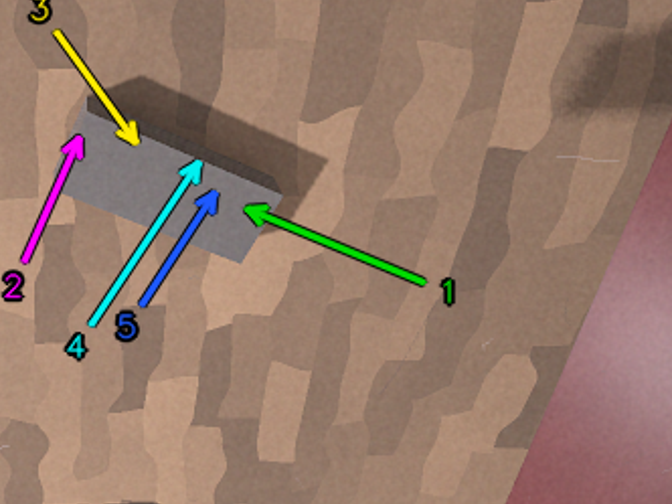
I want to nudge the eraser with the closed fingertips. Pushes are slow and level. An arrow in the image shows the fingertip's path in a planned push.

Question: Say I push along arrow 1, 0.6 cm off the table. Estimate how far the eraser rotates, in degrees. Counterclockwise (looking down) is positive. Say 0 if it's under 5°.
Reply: 0
